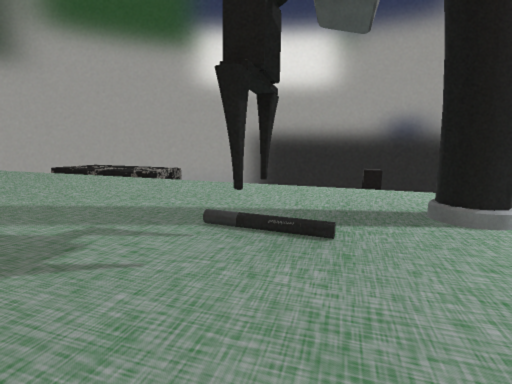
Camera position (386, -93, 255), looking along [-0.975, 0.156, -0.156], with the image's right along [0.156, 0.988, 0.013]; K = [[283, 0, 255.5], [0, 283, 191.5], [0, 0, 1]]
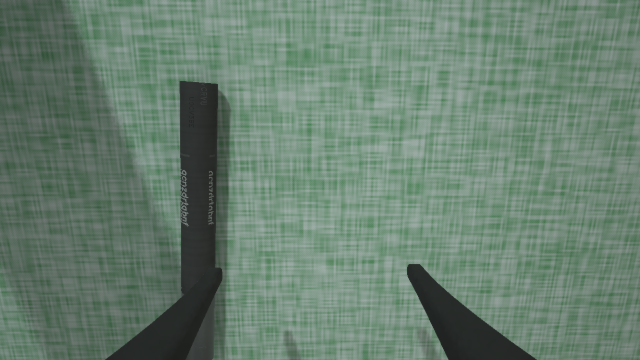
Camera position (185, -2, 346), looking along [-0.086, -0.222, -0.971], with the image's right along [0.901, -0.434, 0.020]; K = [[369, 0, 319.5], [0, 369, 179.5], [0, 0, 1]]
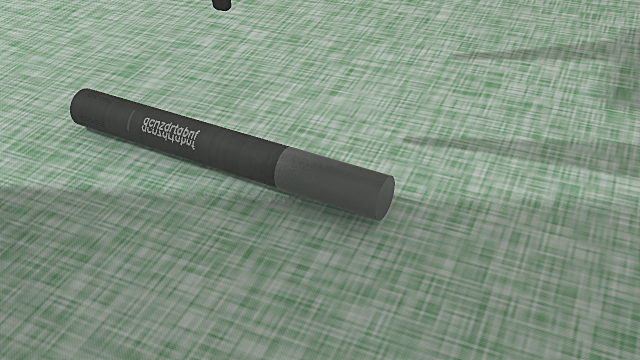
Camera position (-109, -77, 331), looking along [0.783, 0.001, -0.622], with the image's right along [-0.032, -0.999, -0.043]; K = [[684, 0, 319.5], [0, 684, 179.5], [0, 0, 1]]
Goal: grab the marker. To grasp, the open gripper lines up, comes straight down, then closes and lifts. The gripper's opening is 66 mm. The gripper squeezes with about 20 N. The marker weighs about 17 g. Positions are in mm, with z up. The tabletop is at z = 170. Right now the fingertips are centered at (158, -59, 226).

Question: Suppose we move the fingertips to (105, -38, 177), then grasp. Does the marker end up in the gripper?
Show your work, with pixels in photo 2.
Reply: Open fingertips: (130, 232) and (266, 230)
Their height above the table: 7 mm
Way in: clear.
The fingers overlap it by 10 mm from their tips.
Width at the pads: 15 mm
Once gripped, the pads press on it about 5° from head-on.
Weight: about 17 g
Center of mass: (198, 232), 0 mm horizontally from the middle of where it's gripped
The pads can hold that.
Answer: Yes.

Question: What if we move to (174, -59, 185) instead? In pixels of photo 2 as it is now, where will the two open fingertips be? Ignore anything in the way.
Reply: (274, 216) and (418, 214)

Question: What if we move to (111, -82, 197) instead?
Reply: (171, 326) and (316, 323)

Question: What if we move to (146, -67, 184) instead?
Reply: (228, 254) and (367, 252)
